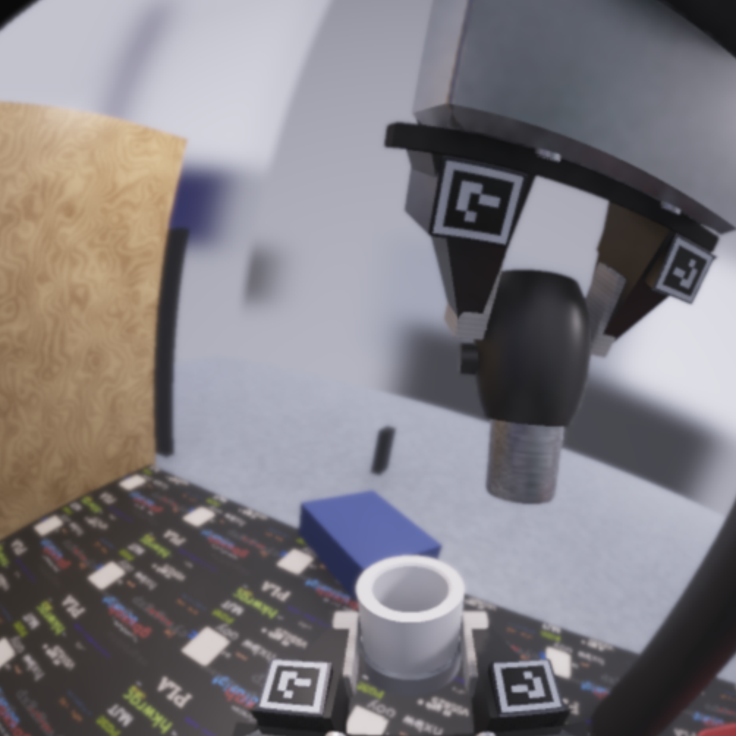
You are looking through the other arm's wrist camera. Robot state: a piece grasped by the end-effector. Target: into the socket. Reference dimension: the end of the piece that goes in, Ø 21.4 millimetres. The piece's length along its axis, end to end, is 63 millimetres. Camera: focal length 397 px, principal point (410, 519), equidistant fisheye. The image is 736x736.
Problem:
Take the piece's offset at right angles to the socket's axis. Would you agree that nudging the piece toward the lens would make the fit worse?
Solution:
No
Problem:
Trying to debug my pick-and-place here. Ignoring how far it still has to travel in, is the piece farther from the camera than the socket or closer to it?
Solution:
Farther
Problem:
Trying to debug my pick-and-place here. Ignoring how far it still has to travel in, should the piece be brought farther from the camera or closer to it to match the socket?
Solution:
Closer
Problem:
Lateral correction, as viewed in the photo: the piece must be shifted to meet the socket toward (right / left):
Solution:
Left
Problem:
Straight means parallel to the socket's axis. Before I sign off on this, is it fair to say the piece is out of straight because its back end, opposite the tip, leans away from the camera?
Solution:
Yes
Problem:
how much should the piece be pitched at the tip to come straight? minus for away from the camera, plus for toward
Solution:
-7°
